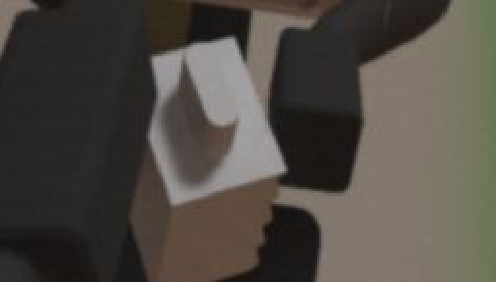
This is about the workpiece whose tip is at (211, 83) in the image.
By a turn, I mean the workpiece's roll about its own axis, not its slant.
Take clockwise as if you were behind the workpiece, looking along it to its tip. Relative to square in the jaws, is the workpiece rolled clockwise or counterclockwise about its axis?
clockwise
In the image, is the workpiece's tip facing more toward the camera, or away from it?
toward
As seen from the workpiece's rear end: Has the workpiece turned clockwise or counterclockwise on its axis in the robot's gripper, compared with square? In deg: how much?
26 degrees clockwise
